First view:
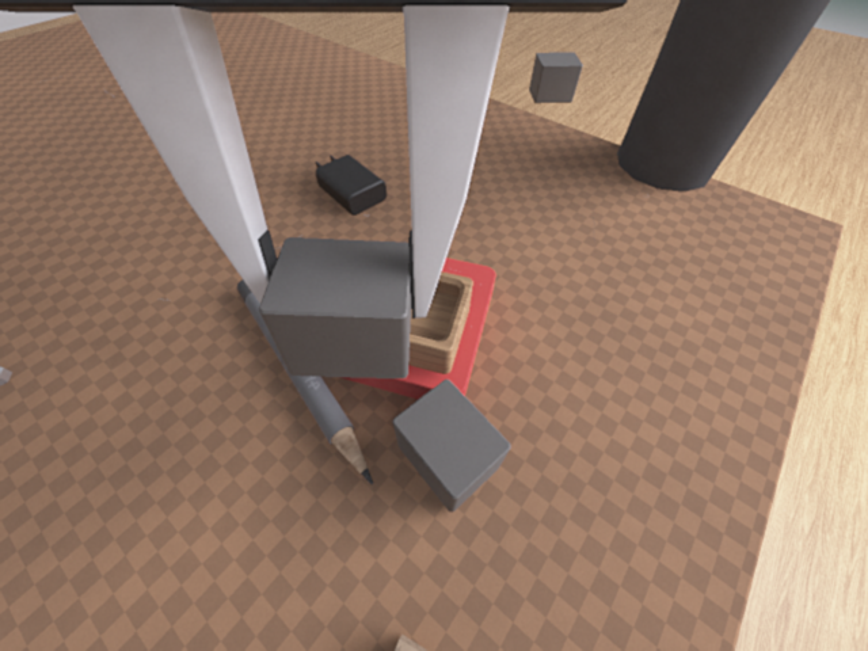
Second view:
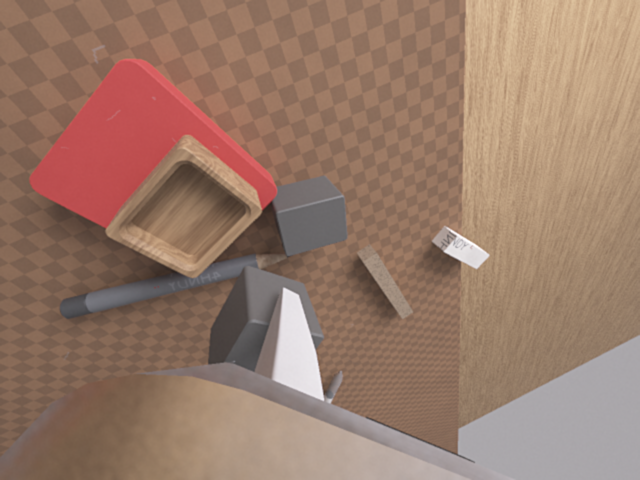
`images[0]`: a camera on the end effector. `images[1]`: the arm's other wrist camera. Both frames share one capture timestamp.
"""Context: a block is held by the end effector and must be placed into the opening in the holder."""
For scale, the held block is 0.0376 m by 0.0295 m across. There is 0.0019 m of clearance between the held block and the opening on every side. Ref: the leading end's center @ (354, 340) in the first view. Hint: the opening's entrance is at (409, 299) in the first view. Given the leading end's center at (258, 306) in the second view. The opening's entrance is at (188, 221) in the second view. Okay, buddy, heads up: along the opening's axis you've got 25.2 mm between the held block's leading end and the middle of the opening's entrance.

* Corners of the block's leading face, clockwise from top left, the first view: (309, 307), (409, 310), (405, 378), (291, 375)
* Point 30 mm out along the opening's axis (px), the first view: (405, 251)
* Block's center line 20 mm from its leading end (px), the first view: (347, 302)
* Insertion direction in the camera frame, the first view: [0.00, 0.57, 0.82]
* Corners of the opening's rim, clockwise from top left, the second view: (184, 161), (250, 211), (192, 270), (120, 232)
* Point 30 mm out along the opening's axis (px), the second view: (180, 262)
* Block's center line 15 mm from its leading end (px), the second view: (261, 331)
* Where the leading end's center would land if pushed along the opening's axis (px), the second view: (252, 271)
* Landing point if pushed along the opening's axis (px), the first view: (365, 374)

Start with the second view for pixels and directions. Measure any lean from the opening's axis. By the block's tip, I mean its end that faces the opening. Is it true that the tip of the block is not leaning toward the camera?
Yes

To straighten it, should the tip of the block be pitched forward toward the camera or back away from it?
The tip should be pitched forward toward the camera.

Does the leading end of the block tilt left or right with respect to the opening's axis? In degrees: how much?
1.5 degrees right

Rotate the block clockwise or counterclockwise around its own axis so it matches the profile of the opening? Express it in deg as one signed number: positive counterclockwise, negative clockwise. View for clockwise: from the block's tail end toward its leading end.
-16.4

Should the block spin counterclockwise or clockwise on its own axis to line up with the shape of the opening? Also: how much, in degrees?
16.4 degrees clockwise

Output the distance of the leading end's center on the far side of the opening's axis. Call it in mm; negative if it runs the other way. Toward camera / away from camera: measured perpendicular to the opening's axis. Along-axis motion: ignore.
29.9

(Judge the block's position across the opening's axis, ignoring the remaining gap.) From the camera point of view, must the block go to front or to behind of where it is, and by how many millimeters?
To front, 29.9 mm

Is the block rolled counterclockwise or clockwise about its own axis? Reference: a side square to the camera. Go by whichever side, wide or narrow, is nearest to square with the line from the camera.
Clockwise

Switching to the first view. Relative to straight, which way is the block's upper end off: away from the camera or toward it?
Its upper end is off away from the camera.

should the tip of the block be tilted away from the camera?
yes

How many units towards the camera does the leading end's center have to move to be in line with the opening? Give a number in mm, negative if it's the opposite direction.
-33.6

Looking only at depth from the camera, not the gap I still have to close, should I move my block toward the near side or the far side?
Toward the far side.
